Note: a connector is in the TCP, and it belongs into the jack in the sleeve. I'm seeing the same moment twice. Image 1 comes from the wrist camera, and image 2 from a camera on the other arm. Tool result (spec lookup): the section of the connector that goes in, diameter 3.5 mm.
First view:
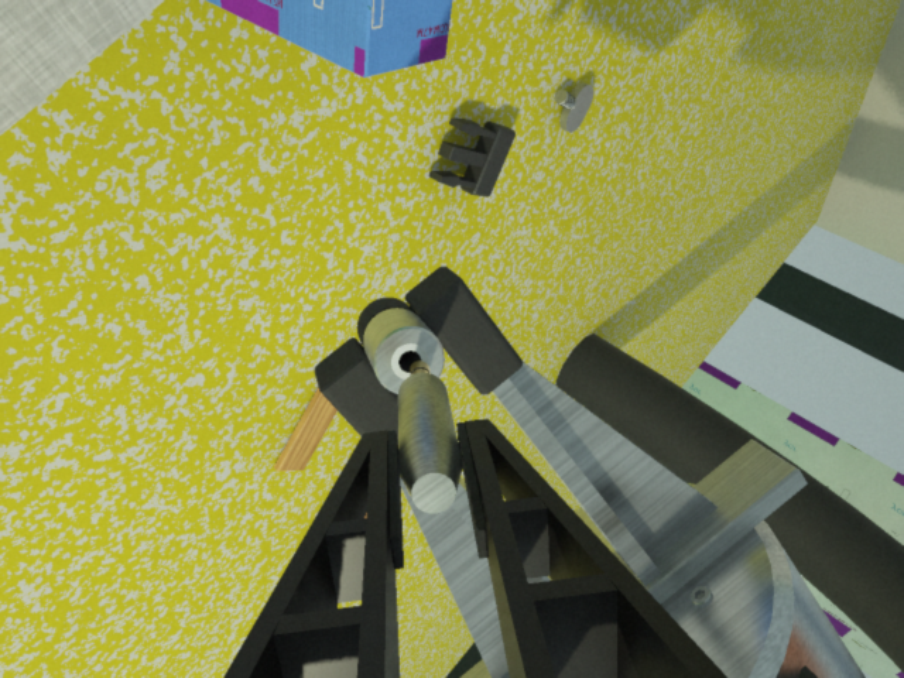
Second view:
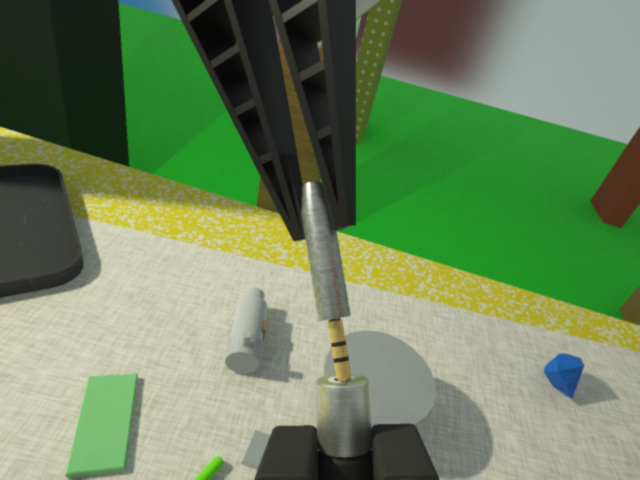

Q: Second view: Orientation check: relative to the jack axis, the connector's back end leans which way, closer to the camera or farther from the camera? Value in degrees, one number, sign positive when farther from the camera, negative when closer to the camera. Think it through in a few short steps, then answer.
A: If it were straight, the connector would be seen about 77° from end-on
It's seen about 82° from end-on
Its back end leans 82 - 77 = 5° farther from the camera, so its tip points closer to the camera
Answer: +5
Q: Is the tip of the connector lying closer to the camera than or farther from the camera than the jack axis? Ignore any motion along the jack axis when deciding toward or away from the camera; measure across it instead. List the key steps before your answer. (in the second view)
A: The second view: tip at [344, 380], jack at [342, 379]
The first view: tip at [419, 369], jack at [410, 361]
Let g be the gap along the axis, d the offset away from the second view's camera, and s the offset to the right in the second view
s ≈ 0.5 mm
In the second view it looks -0.2 mm out along the axis: 0.97 g + 0.23 d = -0.2
In the first view it looks 2.1 mm out along the axis: 0.33 g - 0.94 d - 0.1 s = 2.1
Solving: g = 0.3 mm, d = -2.2 mm
Answer: closer
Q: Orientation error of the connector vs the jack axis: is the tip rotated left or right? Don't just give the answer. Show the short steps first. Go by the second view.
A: Tip at [344, 380]
30 mm back along its center line: [323, 252]
If it were straight, that would be at [340, 249]
The difference has a component of 16.6 px left
At about 4.2 px/mm, that's 16.6 / 4.2 = 4.0 mm
Its back end leans asin(4.0 / 30) = 8° that way, so its tip points right
Answer: right
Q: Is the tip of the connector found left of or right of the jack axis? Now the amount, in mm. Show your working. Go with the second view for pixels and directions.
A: Tip at [344, 380], jack at [342, 379]
Gap along the axis ≈ 0.3 mm
Pushed straight in, it lands at [344, 381]
Its miss has a component of 2.1 px right
Scale that way ≈ 4.32 px/mm
Offset = 2.1 / 4.32 = 0.5 mm
Answer: right, 0.5 mm
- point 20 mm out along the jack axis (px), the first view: [434, 399]
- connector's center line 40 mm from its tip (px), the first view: [430, 466]
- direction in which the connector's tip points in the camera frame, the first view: [-0.08, -0.26, 0.96]
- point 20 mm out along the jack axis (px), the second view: [339, 293]
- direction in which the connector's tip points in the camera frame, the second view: [0.16, 0.97, -0.18]
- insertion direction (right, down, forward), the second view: [0.03, 1.00, -0.08]
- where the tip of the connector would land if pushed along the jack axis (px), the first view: [419, 368]
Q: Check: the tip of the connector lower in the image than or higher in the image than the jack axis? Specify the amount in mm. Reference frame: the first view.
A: lower, 1.4 mm
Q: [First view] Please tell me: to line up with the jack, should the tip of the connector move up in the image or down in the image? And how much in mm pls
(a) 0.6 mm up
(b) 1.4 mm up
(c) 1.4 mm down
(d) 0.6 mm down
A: b
